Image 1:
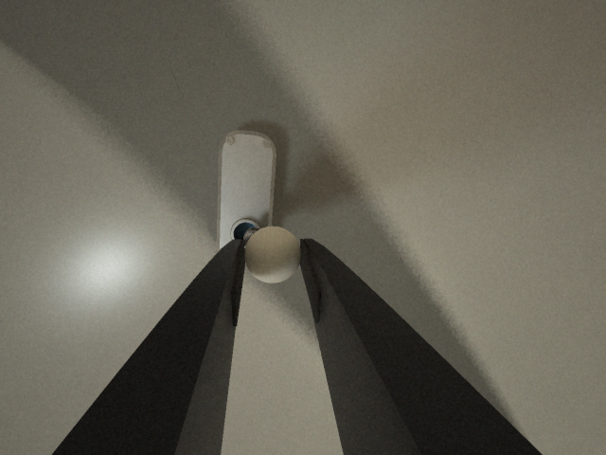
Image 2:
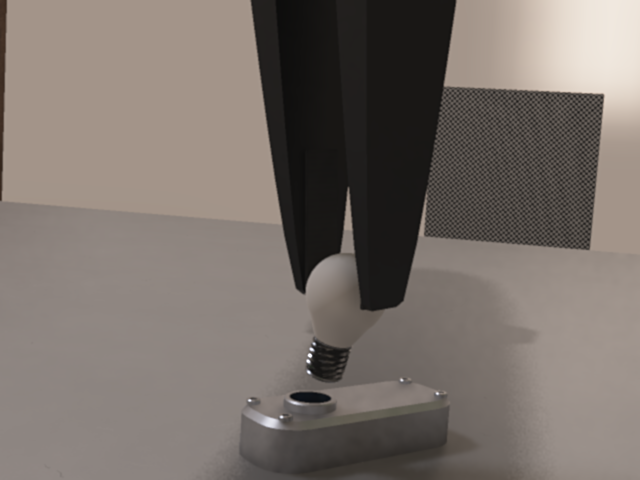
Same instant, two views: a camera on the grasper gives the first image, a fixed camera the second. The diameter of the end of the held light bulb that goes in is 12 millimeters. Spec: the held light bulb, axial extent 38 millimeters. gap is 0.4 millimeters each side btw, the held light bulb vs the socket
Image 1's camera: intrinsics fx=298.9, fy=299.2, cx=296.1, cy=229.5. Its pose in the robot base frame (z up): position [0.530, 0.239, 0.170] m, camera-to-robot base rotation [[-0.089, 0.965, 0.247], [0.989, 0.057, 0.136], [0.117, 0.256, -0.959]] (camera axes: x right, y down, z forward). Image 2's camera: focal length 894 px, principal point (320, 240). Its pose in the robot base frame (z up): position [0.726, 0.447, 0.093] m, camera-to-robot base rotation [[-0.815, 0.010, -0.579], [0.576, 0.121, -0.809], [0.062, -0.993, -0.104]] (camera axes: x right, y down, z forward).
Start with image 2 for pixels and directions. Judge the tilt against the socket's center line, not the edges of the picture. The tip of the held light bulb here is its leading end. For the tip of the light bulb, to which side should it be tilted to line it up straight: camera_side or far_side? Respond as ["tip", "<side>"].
["tip", "camera_side"]
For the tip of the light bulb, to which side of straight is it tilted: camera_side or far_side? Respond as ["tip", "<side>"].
["tip", "far_side"]
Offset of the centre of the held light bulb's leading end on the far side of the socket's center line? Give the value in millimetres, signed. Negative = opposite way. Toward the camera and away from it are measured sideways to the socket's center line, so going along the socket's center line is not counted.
-3.4
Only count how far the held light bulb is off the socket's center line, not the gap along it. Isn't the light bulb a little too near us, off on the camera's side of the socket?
Yes
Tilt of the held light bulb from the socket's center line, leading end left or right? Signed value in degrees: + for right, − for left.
-11
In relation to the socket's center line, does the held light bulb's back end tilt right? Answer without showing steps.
Yes
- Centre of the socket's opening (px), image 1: (245, 234)
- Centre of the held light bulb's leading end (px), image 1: (254, 238)
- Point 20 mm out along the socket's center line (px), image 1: (243, 246)
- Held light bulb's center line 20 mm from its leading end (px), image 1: (268, 250)
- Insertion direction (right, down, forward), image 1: [-0.12, -0.26, 0.96]
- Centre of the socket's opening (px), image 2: (310, 397)
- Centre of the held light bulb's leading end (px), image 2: (323, 373)
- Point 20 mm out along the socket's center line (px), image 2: (314, 332)
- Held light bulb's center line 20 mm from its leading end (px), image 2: (341, 313)
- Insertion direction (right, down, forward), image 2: [-0.06, 0.99, 0.10]
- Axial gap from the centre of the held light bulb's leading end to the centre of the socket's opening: 8.6 mm
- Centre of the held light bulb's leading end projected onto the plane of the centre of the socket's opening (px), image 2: (321, 401)
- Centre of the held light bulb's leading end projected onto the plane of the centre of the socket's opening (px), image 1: (255, 233)
